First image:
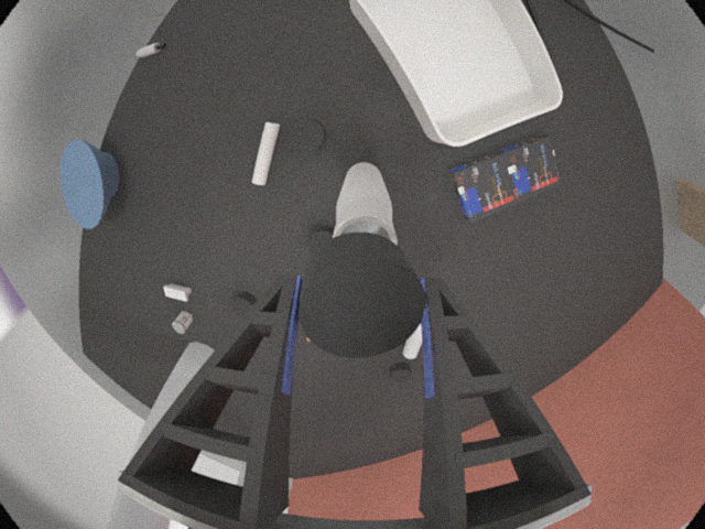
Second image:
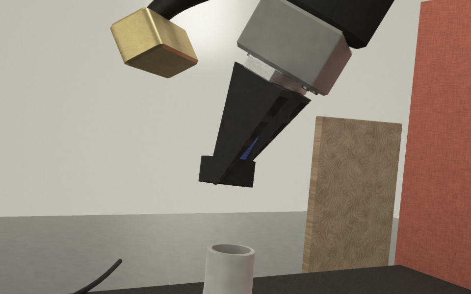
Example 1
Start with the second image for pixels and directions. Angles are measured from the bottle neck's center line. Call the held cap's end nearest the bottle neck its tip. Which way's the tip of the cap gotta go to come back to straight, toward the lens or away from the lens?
Away
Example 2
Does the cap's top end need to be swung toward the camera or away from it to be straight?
The top end needs to be swung toward the camera.
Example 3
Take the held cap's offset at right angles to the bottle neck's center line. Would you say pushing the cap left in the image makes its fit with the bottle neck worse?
Yes
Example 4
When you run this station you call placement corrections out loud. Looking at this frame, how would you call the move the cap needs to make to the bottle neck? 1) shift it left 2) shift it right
2
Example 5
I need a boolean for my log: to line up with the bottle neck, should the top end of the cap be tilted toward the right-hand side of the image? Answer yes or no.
no
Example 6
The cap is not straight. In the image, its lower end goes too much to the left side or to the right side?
left
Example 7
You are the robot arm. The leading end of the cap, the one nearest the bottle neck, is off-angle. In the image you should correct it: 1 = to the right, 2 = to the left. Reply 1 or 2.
1
